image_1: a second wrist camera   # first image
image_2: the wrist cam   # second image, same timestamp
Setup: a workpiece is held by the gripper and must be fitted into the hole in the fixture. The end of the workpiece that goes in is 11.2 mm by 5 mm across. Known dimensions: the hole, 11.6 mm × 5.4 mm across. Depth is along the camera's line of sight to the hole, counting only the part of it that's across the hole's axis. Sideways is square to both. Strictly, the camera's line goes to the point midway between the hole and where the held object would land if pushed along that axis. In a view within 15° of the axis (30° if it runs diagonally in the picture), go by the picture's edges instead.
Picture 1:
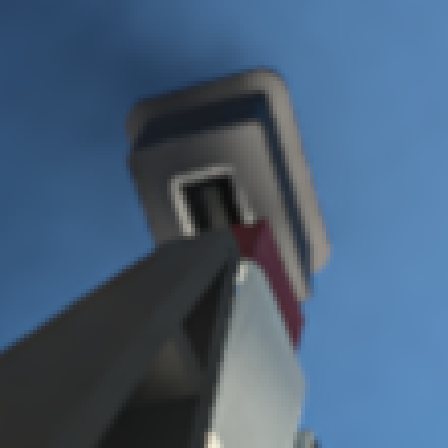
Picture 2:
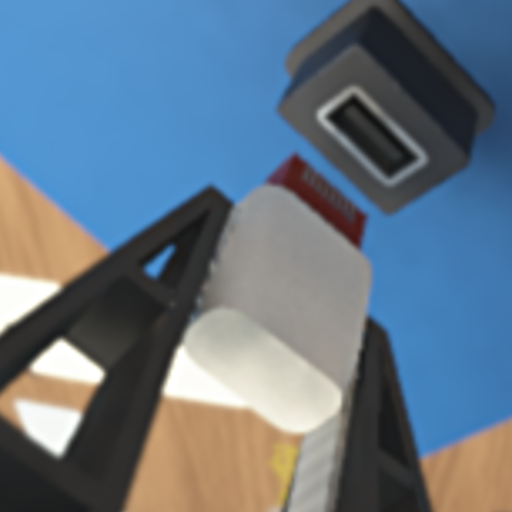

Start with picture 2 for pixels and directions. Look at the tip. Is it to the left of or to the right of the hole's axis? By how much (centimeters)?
Left, 0.35 cm

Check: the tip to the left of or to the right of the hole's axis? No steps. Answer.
Left

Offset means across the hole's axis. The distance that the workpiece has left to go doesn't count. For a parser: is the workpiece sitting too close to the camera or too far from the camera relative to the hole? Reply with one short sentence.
It is too far from the camera.

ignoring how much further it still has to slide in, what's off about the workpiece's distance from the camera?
it's too far

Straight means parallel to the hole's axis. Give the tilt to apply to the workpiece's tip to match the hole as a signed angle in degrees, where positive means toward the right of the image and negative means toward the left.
+2°

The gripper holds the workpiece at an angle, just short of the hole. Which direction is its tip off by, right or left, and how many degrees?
Left, 2 degrees

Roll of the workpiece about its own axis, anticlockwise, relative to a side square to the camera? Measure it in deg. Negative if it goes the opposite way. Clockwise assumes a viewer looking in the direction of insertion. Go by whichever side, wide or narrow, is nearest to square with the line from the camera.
-26

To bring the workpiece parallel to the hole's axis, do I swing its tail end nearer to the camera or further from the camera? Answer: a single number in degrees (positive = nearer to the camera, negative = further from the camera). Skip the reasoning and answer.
-9

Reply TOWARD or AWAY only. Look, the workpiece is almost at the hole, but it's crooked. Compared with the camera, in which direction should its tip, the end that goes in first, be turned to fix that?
TOWARD
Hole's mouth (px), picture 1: (220, 230)
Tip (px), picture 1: (262, 274)
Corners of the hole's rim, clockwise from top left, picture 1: (178, 184), (230, 170), (261, 274), (211, 286)
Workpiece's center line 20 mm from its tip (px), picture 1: (218, 402)
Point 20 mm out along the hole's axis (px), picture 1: (201, 321)
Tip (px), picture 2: (317, 196)
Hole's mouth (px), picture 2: (372, 137)
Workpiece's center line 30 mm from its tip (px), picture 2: (263, 368)
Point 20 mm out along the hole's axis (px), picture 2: (335, 243)
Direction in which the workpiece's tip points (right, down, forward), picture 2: [0.00, -0.55, 0.84]
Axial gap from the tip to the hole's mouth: 0.99 cm
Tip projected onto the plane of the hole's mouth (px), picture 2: (336, 147)
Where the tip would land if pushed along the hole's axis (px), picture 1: (267, 232)
